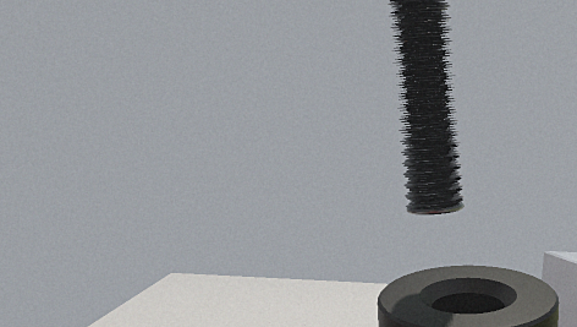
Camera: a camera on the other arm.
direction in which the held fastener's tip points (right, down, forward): [0.07, 0.97, 0.23]
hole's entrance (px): [468, 294]
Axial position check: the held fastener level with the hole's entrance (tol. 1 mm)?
no
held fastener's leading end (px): [435, 210]
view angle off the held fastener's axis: 81 deg
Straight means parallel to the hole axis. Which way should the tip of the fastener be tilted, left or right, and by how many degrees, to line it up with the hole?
Left, 4 degrees
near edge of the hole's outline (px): [468, 309]
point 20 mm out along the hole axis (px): [468, 141]
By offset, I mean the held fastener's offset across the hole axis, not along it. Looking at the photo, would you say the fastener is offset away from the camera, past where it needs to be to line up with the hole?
Yes
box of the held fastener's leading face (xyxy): [406, 205, 464, 215]
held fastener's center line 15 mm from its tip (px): [426, 94]
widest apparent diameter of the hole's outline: 73 px
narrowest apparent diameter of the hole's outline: 27 px
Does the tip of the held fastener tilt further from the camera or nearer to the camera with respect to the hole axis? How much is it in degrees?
nearer, 7 deg
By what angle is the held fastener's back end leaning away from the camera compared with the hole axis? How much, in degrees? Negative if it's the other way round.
7
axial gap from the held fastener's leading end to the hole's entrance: 9.4 mm
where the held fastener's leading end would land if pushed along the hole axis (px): [436, 276]
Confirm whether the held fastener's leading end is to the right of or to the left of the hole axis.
left
